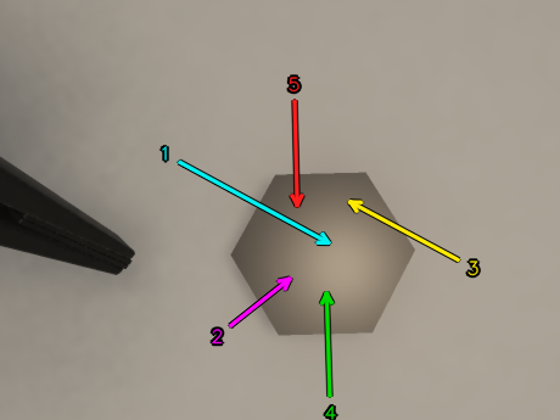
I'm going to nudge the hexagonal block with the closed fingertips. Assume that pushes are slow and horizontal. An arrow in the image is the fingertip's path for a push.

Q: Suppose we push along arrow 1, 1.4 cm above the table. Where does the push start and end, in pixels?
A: From (179, 162) to (328, 242)

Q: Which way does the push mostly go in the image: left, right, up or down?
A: right

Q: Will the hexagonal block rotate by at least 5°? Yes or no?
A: Yes
